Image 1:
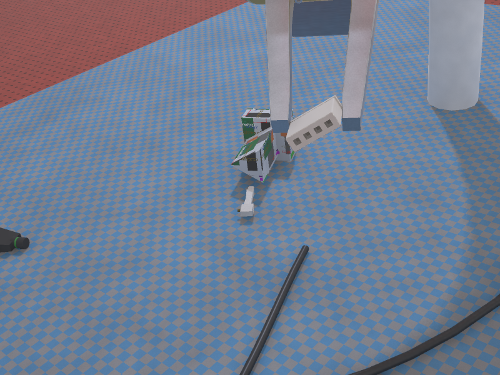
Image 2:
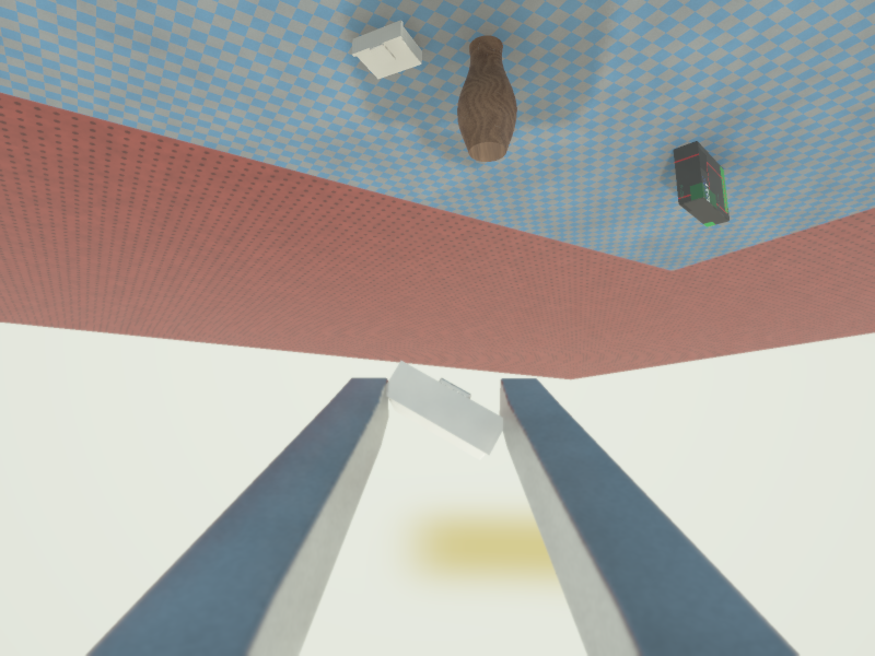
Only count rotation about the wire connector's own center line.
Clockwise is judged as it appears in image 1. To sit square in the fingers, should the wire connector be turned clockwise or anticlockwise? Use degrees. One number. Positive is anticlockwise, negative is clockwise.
-30
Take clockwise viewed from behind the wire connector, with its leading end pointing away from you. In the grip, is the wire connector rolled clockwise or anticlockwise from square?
clockwise
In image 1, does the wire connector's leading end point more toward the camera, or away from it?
toward
